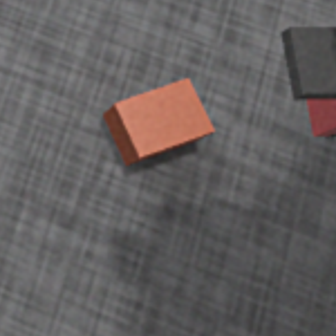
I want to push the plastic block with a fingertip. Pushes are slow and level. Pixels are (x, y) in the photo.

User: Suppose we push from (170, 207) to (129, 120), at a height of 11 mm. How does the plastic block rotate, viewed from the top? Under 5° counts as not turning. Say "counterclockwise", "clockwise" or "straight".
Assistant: clockwise

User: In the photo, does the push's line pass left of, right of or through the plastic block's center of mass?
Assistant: Left of it

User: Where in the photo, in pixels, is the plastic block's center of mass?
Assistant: (156, 122)

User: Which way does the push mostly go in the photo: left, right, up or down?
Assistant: up
